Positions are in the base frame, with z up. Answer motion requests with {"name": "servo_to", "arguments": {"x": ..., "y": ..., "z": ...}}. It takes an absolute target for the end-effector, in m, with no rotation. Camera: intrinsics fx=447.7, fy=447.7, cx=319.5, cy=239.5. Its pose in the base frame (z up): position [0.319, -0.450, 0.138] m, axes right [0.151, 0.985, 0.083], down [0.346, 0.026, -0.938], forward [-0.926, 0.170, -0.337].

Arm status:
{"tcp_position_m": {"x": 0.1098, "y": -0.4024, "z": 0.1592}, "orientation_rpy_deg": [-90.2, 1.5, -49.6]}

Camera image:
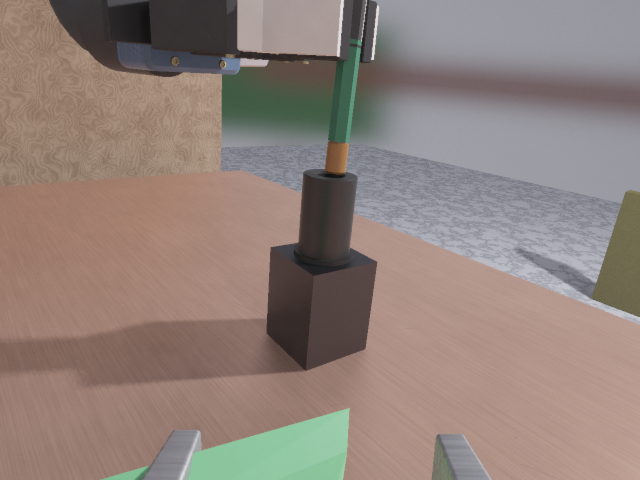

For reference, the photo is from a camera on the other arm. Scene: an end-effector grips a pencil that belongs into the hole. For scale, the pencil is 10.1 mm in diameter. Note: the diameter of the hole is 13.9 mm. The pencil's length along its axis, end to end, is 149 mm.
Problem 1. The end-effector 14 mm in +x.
{"name": "servo_to", "arguments": {"x": 0.1238, "y": -0.4024, "z": 0.1592}}
